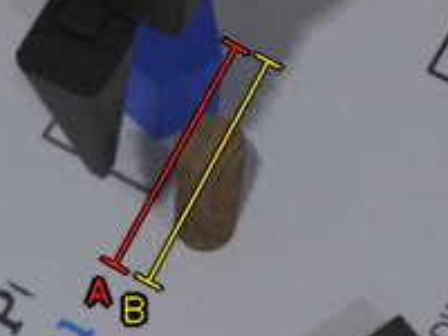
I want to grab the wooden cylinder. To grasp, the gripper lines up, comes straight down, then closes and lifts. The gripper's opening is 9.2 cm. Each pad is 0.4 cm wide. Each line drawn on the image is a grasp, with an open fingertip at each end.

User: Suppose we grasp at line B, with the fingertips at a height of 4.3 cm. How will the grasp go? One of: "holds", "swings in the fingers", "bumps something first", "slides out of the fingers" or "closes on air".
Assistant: holds
